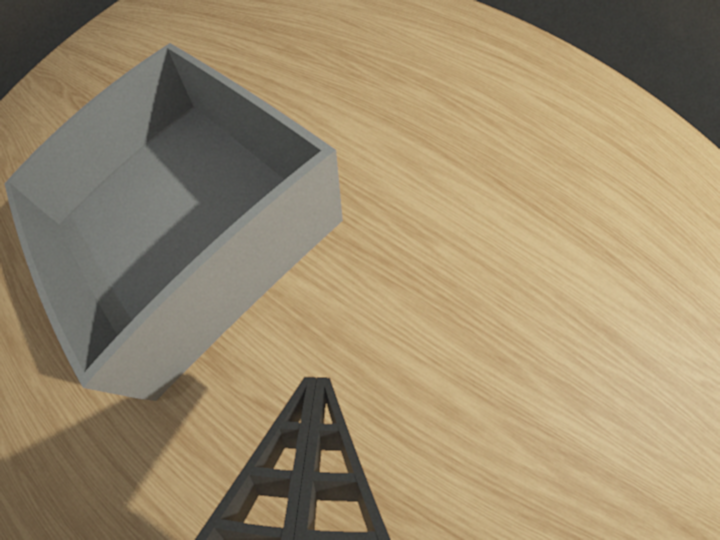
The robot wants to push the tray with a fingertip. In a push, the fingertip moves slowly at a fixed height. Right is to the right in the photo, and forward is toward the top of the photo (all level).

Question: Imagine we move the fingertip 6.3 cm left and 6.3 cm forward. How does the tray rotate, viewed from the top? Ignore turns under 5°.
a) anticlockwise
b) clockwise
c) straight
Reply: c

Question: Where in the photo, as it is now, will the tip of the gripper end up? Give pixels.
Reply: (173, 218)

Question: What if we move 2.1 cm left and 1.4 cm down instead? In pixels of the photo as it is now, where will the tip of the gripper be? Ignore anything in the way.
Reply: (264, 387)

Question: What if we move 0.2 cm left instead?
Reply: (311, 385)

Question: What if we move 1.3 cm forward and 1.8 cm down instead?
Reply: (324, 355)

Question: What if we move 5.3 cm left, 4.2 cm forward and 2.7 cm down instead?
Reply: (210, 289)

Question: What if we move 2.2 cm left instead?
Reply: (253, 383)

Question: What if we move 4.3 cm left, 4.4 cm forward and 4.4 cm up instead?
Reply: (154, 197)

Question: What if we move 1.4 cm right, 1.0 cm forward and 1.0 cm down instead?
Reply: (362, 359)

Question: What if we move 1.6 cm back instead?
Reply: (317, 436)
